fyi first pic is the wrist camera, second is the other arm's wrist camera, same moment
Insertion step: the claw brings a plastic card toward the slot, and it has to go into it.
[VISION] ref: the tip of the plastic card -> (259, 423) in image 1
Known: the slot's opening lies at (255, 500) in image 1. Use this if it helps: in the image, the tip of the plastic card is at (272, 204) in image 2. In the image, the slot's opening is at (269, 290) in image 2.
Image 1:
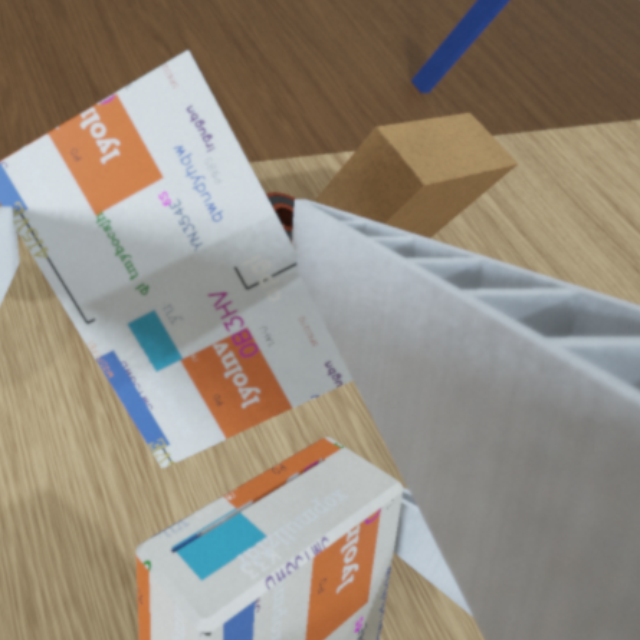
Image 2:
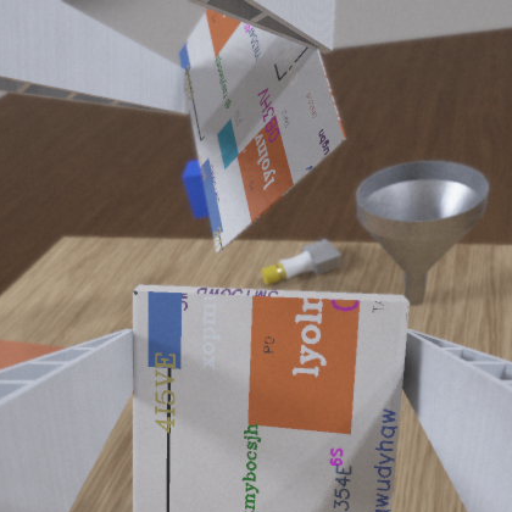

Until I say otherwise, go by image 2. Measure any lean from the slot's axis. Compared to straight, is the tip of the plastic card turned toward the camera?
Yes
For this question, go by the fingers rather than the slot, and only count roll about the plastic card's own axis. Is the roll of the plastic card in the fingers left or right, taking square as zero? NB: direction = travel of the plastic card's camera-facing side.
Left
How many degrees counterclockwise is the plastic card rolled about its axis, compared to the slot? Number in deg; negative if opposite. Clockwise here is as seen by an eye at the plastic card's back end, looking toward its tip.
-35.4
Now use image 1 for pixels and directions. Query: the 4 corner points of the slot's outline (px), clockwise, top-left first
(173, 547), (319, 459), (323, 461), (176, 551)
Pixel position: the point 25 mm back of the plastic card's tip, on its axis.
(210, 338)
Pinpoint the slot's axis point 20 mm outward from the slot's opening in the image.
(258, 436)
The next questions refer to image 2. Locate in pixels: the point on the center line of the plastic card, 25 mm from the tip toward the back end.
(255, 133)
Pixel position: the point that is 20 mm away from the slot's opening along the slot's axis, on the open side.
(272, 218)
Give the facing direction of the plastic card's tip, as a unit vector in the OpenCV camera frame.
[0.20, 0.93, -0.30]
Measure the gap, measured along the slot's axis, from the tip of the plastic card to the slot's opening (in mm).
23.8
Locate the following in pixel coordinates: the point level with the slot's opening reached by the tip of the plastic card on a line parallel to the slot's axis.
(269, 290)
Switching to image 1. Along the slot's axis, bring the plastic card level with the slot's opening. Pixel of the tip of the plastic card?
(255, 500)
